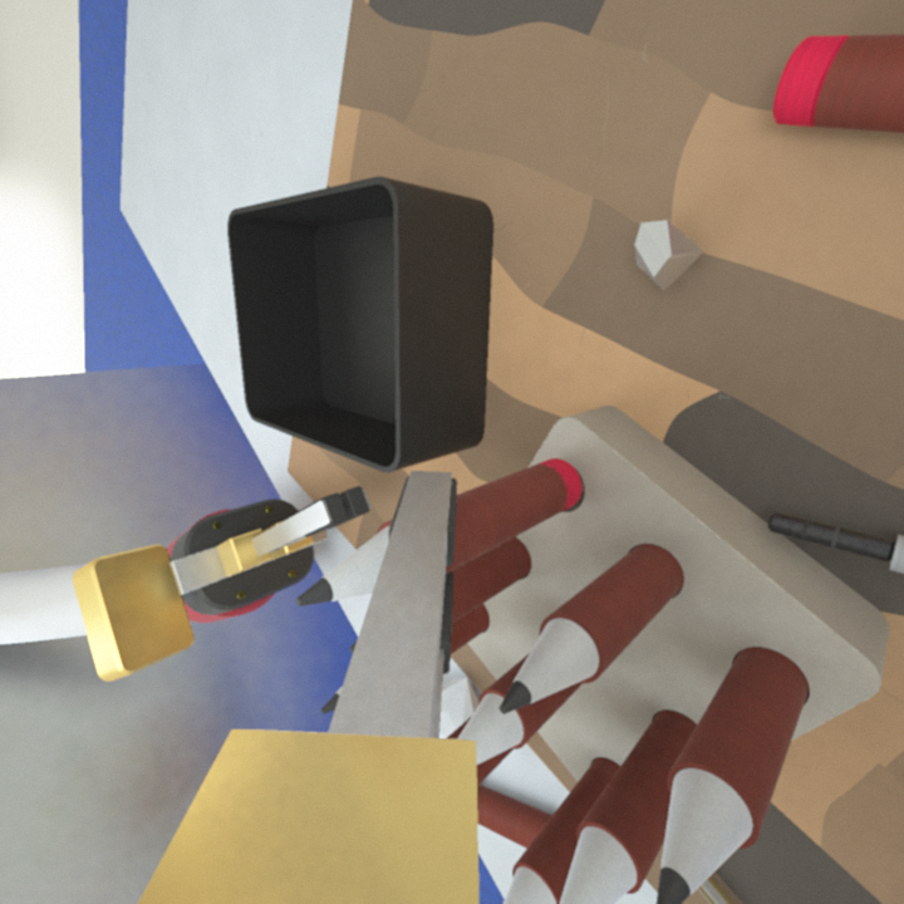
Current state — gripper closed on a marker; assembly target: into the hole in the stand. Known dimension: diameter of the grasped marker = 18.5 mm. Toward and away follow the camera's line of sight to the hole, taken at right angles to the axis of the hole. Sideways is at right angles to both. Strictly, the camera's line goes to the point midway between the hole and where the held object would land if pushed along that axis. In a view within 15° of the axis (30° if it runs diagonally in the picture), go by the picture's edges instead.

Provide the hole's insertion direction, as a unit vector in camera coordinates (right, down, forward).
[0.69, -0.20, 0.70]
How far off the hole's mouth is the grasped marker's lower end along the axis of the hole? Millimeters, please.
3 mm
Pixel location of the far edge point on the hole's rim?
(541, 495)
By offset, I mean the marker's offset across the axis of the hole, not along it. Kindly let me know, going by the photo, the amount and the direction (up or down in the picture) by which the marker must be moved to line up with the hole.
Down, 1 mm
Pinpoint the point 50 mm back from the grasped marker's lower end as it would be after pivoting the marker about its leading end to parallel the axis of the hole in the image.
(466, 525)
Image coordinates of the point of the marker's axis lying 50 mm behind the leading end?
(466, 525)
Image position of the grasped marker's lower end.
(559, 482)
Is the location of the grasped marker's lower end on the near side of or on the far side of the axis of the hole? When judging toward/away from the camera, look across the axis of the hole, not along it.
near side
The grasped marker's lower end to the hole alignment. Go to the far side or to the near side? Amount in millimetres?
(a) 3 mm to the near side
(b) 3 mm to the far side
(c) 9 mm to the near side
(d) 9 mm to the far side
b
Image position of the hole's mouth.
(560, 486)
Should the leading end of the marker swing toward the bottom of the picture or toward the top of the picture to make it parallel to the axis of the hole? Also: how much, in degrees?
0 deg
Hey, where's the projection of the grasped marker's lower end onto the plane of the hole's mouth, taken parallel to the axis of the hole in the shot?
(564, 480)
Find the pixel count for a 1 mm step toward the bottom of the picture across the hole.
2.8
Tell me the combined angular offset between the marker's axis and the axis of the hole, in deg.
0 deg
